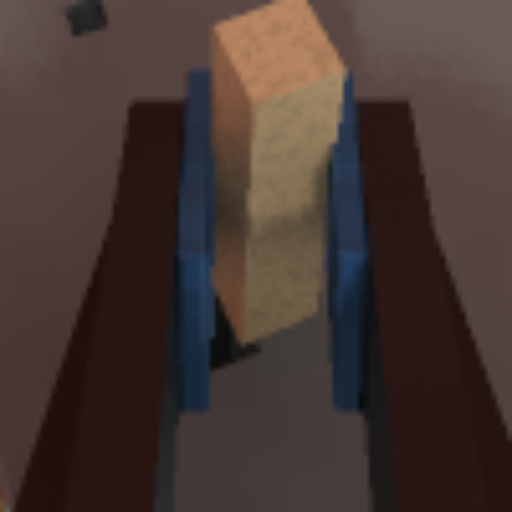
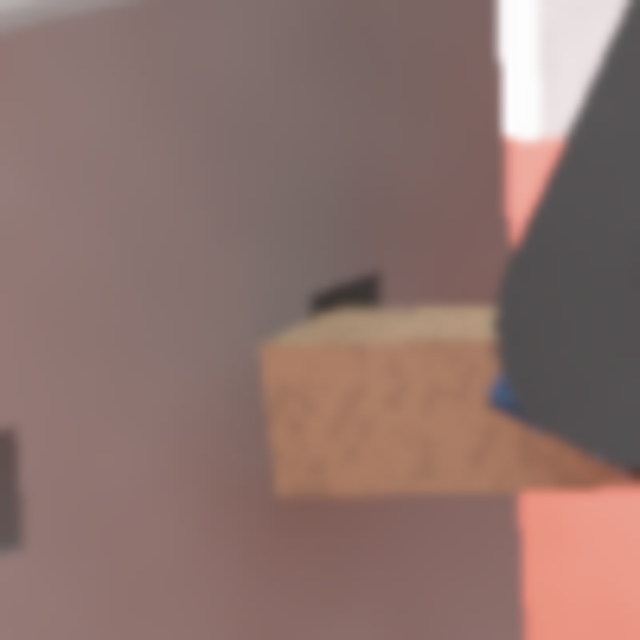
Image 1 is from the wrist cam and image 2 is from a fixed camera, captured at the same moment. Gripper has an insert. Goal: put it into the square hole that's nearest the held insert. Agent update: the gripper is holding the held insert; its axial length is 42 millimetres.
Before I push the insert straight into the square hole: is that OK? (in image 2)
No. Tilt the insert's rear end 2.3 deg toward the bottom of the picture, pivoting on its tip. Roll it 3.5 deg clockwise, as seen from its rear end. Move the insert 2.1 mm toward the top of the picture and 5.9 mm to the far side. Then guide it straight in.
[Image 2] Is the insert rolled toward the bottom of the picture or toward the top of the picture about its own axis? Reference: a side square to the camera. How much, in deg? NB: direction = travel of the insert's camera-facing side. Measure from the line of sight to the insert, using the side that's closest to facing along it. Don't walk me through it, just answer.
12.6 deg down
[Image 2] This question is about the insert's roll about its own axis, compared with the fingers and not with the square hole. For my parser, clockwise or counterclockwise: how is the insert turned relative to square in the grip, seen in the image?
counterclockwise
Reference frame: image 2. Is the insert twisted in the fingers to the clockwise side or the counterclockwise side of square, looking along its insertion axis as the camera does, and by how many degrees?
the counterclockwise side, 24.5 degrees
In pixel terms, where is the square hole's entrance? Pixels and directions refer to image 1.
(204, 327)
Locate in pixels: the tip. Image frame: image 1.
(261, 294)
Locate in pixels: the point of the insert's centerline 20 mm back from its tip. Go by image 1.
(268, 189)
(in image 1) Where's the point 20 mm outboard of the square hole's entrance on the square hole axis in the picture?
(201, 217)
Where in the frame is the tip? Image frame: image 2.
(302, 403)
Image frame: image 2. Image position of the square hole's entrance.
(348, 362)
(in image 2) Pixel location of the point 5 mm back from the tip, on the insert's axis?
(394, 400)
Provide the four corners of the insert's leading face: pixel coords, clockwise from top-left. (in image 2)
(259, 345), (327, 312), (344, 459), (277, 496)
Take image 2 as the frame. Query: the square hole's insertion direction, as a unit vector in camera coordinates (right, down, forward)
[-0.78, -0.05, 0.62]
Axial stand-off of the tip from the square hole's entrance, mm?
0.3 mm
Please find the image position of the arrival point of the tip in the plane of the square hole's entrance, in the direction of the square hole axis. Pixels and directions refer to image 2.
(296, 403)
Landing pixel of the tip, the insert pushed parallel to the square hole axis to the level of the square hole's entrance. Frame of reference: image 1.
(261, 295)
